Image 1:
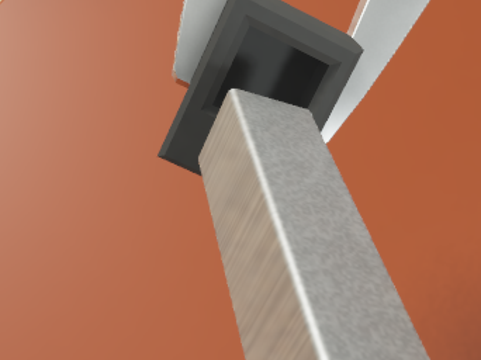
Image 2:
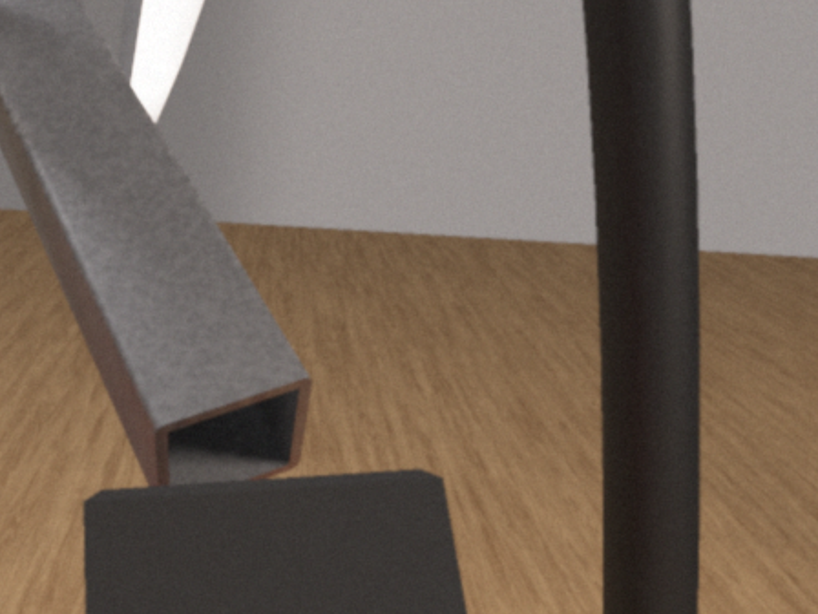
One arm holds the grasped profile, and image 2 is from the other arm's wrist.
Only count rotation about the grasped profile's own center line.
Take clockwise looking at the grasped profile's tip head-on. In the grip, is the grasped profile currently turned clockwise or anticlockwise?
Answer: Anticlockwise
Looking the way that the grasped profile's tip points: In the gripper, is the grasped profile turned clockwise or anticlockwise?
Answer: Clockwise
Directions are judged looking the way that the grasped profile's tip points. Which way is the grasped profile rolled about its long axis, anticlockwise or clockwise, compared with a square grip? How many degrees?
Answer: 29° clockwise
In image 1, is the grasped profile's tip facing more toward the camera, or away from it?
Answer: Away
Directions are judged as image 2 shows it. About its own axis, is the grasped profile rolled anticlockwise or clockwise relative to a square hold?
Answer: Anticlockwise
